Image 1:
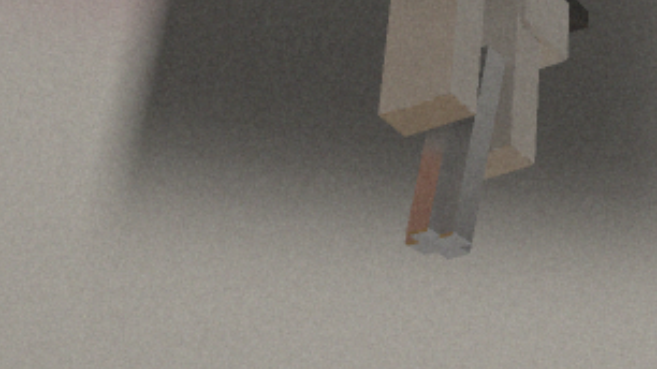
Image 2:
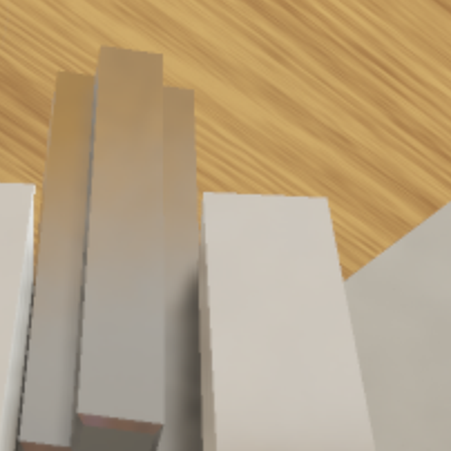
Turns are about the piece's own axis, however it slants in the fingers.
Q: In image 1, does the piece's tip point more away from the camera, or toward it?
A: toward
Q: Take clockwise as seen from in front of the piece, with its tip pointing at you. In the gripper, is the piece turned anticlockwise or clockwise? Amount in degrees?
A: anticlockwise, 6.9°
